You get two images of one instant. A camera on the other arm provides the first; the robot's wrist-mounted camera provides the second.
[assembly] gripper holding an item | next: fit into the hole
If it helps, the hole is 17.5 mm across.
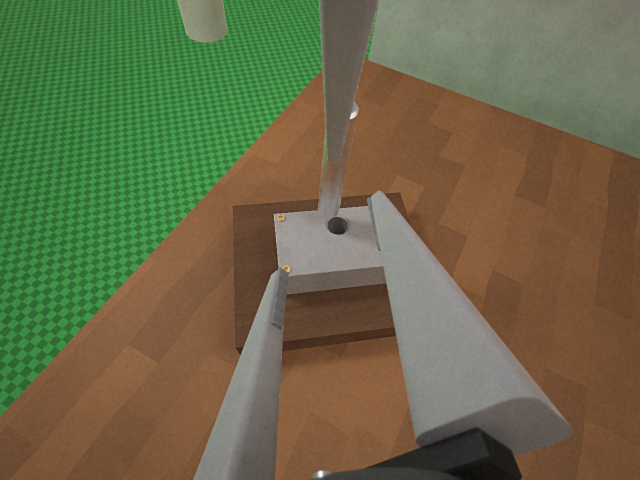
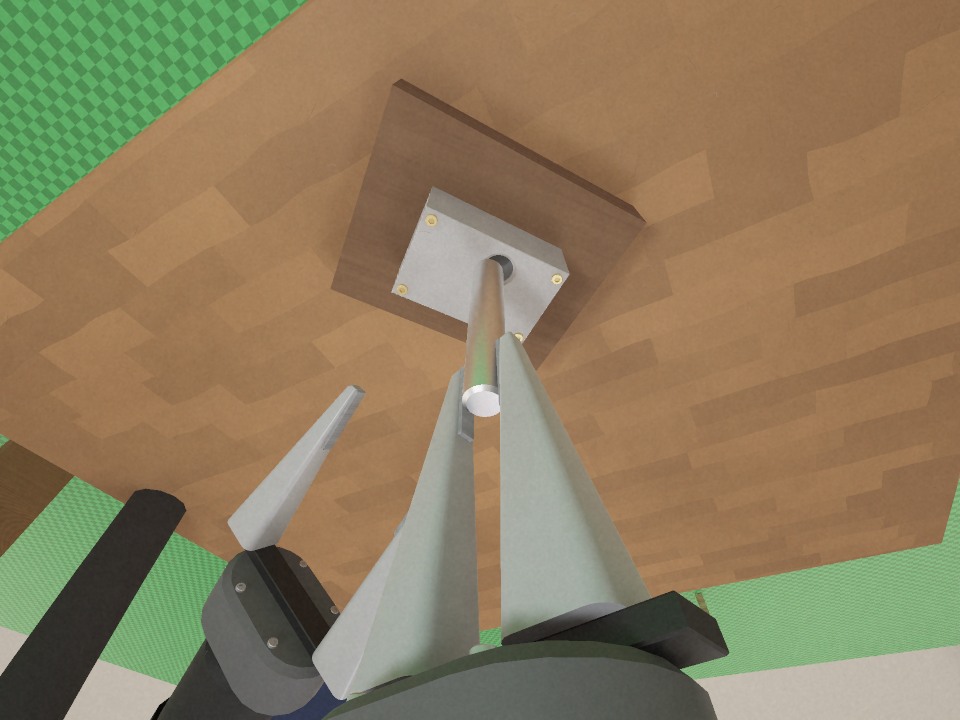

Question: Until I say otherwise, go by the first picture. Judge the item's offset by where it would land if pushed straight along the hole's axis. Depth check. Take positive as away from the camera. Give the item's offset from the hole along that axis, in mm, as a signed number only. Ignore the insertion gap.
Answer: +1.0

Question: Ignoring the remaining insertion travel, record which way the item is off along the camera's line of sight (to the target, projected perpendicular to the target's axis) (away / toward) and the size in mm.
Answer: Away, 1.0 mm

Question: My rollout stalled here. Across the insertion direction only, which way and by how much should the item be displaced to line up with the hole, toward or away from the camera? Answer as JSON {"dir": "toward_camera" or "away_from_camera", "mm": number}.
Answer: {"dir": "toward_camera", "mm": 1.0}

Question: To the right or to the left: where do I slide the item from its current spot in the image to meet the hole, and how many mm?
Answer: To the right, 9.5 mm

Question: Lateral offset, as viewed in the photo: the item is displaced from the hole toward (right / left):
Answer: Left

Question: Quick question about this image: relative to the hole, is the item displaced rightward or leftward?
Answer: It's displaced leftward.

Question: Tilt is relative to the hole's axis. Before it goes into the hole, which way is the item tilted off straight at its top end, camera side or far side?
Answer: Camera side

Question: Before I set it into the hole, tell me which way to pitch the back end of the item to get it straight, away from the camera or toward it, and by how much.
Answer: Away from the camera by 2°
